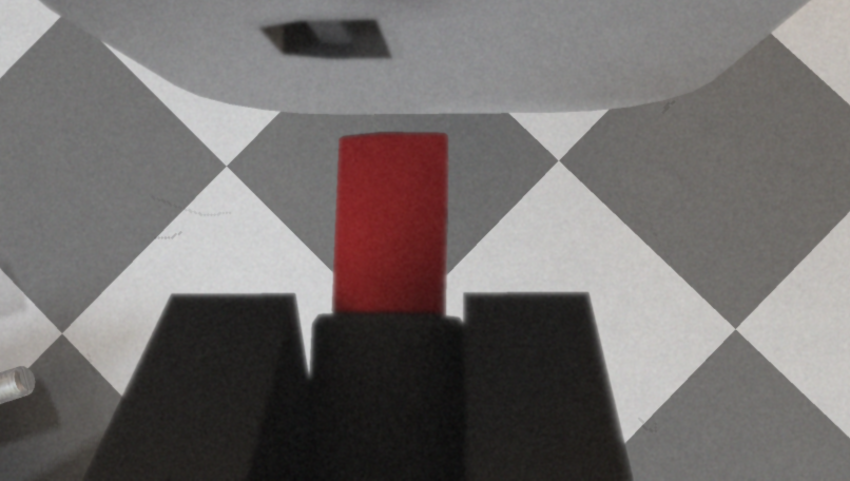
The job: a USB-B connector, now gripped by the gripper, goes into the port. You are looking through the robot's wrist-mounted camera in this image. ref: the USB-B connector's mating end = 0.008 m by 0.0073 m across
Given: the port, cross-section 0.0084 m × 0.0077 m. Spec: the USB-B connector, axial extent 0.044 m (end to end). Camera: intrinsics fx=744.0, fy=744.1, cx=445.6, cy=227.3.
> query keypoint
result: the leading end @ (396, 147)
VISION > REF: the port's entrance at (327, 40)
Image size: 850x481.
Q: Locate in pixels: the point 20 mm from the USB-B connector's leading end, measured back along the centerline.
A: (388, 439)

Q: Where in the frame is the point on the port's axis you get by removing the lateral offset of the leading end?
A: (326, 139)

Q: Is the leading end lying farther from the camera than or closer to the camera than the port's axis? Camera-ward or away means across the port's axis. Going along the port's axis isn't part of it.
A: Farther

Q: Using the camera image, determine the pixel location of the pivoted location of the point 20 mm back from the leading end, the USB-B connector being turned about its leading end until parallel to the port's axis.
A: (395, 433)

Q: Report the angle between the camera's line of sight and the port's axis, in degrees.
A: 73°

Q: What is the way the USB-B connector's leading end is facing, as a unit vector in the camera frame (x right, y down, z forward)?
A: [0.02, -0.99, 0.16]

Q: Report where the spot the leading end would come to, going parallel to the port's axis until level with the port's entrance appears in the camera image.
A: (397, 54)

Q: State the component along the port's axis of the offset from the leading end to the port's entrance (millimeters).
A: 6.7 mm

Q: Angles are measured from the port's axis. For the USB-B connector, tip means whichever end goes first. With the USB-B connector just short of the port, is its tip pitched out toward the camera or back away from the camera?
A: Back away from the camera

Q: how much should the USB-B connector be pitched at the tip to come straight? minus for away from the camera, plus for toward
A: +6°

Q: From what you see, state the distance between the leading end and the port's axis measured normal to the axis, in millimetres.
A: 5.4 mm
